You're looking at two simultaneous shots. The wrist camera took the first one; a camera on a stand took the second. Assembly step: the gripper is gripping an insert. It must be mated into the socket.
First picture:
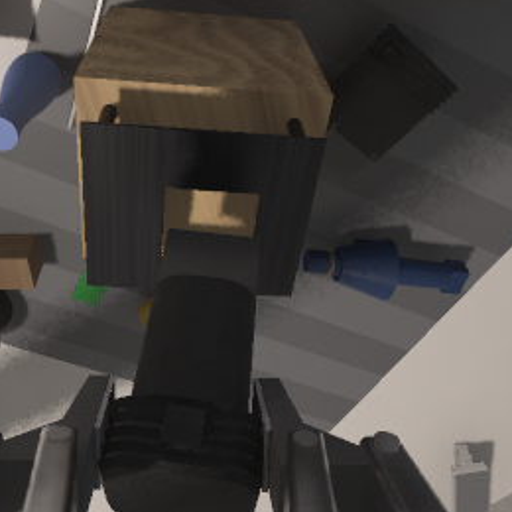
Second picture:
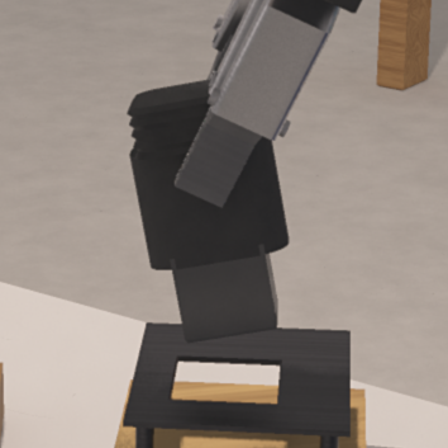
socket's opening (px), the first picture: (208, 231)
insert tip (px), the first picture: (212, 260)
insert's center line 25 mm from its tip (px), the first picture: (201, 334)
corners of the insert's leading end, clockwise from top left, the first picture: (171, 228), (258, 237), (250, 290), (171, 281)
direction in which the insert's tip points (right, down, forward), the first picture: [0.12, -0.70, 0.70]
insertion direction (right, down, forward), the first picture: [-0.01, -0.56, 0.83]
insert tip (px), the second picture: (232, 324)
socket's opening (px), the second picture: (226, 379)
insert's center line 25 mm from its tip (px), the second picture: (217, 237)
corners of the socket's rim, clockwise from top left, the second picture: (178, 356), (280, 360), (276, 402), (170, 398)
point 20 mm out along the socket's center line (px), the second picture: (227, 312)
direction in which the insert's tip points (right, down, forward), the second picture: [0.19, 0.96, 0.21]
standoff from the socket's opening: 16.8 mm
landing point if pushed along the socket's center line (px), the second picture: (231, 380)
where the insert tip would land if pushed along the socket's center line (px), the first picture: (211, 227)

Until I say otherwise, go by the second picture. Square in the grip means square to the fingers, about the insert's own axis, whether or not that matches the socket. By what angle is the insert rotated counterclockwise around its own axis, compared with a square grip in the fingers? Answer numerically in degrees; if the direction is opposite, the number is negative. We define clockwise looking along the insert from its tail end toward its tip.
0

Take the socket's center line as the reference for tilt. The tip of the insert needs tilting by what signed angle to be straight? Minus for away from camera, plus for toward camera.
-7°

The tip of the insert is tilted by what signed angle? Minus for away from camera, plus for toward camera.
+7°

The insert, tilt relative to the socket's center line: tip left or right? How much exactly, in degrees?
11 degrees right

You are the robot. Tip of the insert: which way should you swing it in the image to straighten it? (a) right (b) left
b
